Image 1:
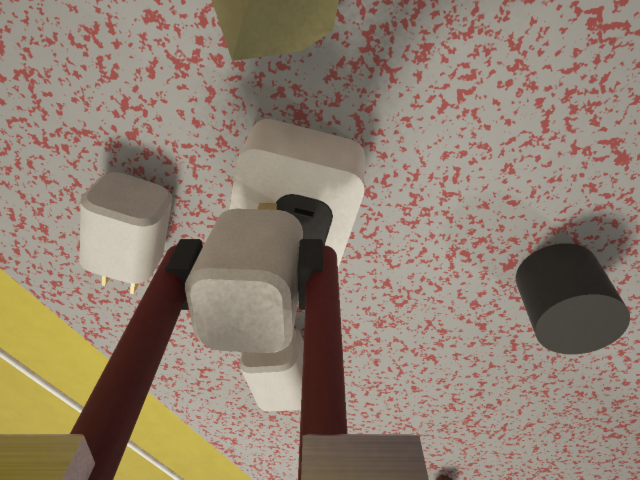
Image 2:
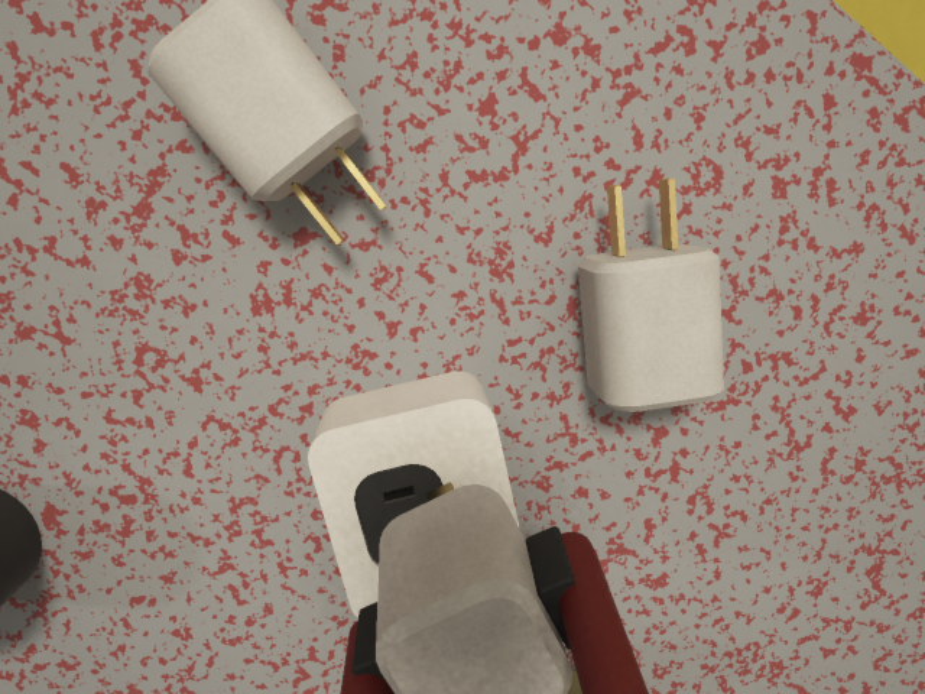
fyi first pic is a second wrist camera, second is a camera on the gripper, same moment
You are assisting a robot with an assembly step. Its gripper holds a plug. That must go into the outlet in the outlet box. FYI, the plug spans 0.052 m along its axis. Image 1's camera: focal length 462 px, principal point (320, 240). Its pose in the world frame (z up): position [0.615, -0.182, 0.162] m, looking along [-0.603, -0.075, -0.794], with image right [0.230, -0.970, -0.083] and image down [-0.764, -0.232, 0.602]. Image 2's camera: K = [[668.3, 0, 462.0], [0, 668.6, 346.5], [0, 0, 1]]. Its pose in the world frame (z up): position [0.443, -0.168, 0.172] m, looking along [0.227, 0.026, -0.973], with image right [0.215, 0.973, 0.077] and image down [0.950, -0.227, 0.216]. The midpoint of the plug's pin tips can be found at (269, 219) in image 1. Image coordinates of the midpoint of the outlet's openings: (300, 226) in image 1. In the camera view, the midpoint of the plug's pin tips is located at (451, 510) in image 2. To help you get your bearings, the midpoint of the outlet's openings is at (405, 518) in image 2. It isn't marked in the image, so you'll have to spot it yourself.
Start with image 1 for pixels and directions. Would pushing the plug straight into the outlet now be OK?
Not yet. Tilt the plug's back end 4° to the far side, pivoting on its leading end. Turn it 14° clockwise, as seen from its back end. Move the plug 11 mm right. Then slide it straight in.

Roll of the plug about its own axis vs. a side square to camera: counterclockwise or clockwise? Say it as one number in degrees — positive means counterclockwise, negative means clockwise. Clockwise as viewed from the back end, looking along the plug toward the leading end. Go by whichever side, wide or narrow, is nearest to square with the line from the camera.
18

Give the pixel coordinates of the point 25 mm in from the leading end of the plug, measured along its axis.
(257, 259)

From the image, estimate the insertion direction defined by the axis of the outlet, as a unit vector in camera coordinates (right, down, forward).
[0.08, -0.60, 0.79]

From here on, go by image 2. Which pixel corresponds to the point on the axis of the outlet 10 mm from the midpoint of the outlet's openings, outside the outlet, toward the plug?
(404, 539)

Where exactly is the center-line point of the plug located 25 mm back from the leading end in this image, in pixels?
(461, 574)

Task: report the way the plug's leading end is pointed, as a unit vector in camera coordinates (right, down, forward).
[-0.10, -0.29, 0.95]

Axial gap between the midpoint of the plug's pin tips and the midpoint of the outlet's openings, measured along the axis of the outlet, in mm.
1 mm

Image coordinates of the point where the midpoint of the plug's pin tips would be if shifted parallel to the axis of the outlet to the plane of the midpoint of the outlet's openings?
(451, 508)

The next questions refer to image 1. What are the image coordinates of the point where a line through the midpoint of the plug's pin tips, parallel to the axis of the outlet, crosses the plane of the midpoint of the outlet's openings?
(270, 218)
